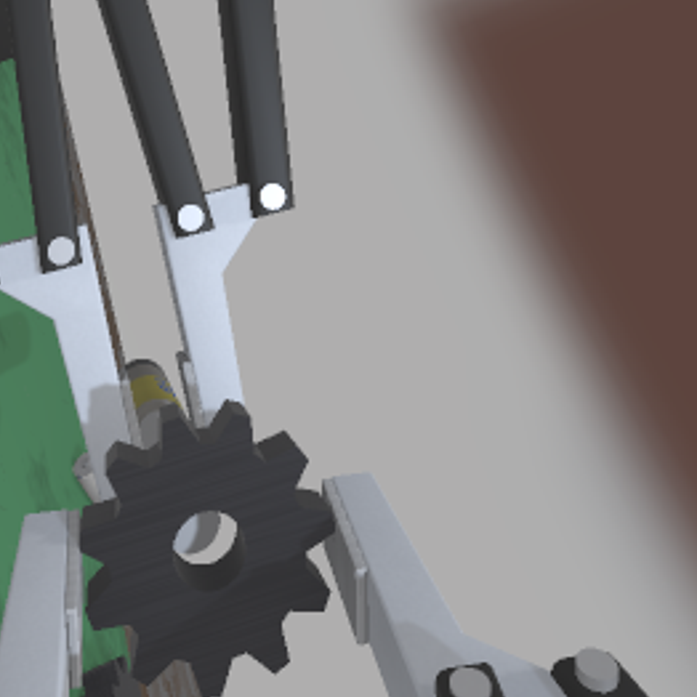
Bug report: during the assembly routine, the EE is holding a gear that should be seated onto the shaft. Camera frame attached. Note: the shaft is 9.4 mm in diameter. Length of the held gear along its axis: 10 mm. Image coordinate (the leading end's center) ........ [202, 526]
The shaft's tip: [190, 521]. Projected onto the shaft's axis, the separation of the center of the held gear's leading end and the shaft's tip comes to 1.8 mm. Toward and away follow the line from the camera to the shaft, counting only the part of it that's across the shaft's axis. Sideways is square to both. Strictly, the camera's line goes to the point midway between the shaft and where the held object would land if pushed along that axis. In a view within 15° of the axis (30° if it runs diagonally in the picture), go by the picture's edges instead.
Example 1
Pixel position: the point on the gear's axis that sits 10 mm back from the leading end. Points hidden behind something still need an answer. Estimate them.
[209, 550]
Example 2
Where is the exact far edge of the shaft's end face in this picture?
[202, 550]
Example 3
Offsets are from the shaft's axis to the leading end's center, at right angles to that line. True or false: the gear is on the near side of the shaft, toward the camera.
False
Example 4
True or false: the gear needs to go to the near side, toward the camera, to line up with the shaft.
True
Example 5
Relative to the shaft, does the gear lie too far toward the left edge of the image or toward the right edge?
It lies too far toward the right edge.
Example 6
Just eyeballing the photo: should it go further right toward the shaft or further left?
It should go further left.
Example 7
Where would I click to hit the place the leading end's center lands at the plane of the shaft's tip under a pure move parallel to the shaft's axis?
[201, 523]
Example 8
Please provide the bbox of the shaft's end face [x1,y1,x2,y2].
[160, 488, 220, 554]
